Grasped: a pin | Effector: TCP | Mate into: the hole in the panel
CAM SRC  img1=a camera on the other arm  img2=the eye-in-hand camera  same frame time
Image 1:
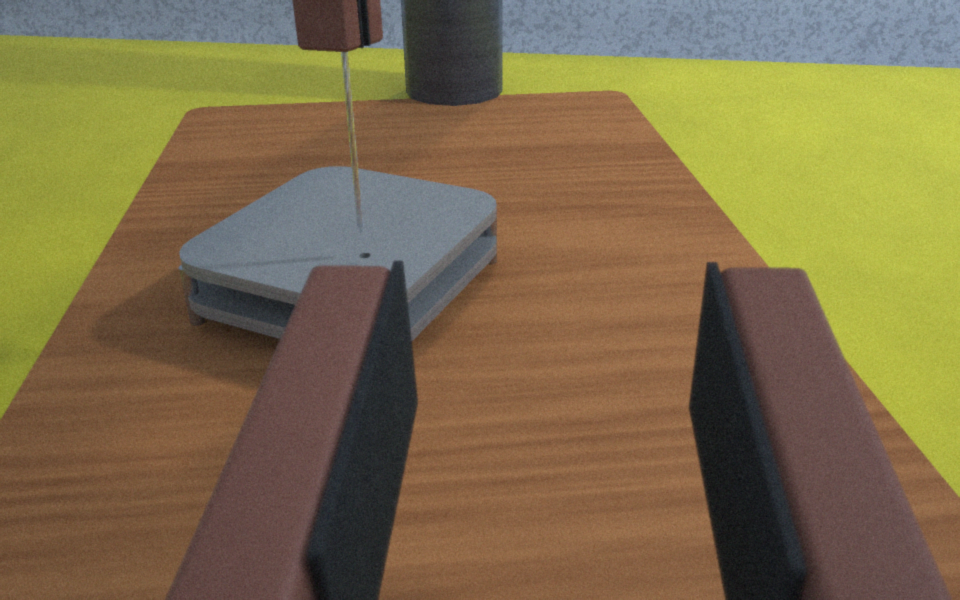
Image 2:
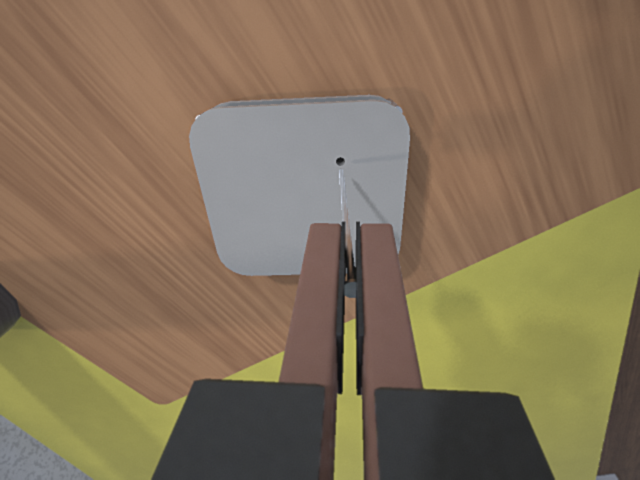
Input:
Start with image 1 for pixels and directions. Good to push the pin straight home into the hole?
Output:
Yes. It's lined up and straight, so push it straight in.
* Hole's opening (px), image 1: (364, 255)
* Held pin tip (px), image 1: (361, 234)
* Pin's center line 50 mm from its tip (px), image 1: (347, 82)
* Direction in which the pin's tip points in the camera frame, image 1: [0.01, 0.86, 0.51]
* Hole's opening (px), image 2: (340, 161)
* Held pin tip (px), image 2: (340, 168)
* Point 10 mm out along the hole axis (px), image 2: (341, 169)
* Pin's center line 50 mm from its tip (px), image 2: (346, 227)
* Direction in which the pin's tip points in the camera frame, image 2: [0.01, -0.51, 0.86]
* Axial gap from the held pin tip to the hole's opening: 7.6 mm
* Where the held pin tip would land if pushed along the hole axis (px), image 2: (340, 163)
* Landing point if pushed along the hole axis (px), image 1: (362, 255)
